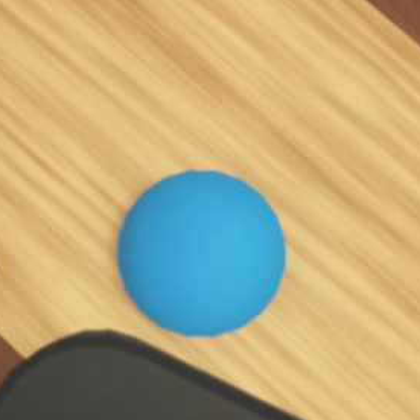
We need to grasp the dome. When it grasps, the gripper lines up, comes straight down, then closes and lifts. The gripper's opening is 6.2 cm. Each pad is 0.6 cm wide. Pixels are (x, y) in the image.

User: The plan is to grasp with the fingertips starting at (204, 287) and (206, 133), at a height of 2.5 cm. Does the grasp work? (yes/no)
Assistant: no
